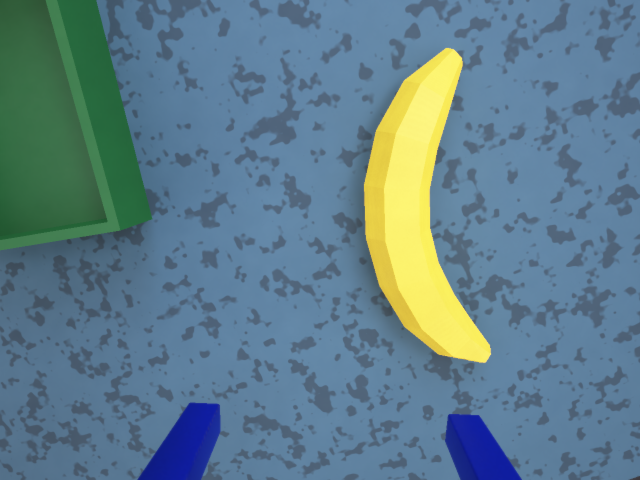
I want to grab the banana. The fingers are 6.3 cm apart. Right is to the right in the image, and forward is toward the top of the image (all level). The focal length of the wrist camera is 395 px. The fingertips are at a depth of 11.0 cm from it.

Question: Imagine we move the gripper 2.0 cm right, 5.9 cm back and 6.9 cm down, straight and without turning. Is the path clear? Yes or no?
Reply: Yes

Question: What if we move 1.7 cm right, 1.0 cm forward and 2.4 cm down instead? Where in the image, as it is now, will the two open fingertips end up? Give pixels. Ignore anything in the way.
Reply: (288, 345) and (478, 352)

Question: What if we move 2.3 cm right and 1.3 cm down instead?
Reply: (306, 392) and (511, 401)

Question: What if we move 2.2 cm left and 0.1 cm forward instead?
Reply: (142, 412) and (366, 422)

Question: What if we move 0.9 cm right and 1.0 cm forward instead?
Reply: (252, 387) and (484, 397)

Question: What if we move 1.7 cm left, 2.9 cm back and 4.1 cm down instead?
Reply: (208, 415) and (367, 422)

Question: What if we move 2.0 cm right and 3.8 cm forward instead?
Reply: (288, 291) and (534, 300)
